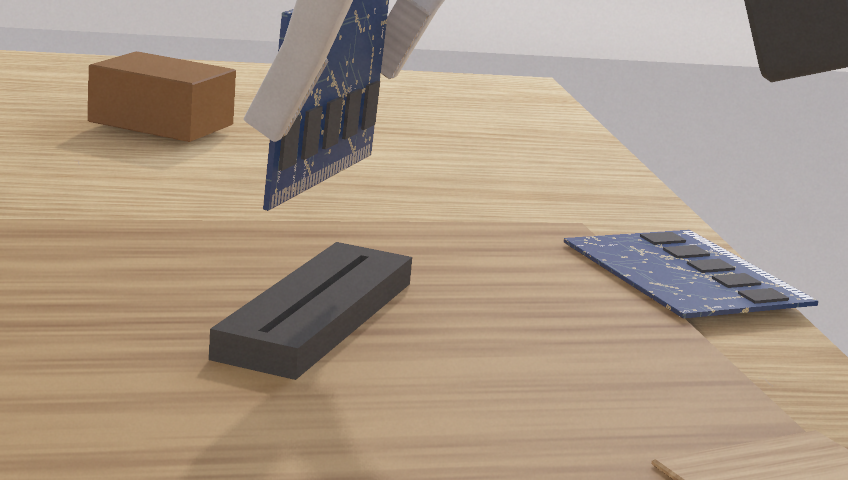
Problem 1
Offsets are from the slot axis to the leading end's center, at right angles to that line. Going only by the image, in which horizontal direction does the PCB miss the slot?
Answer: Leftward

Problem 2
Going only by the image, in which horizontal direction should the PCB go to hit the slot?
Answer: Rightward

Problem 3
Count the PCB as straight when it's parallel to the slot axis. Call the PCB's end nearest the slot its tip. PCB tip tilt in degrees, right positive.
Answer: -2.0

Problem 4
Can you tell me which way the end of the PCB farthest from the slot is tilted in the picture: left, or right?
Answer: Right

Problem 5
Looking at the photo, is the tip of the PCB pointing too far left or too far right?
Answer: It's pointing too far left.
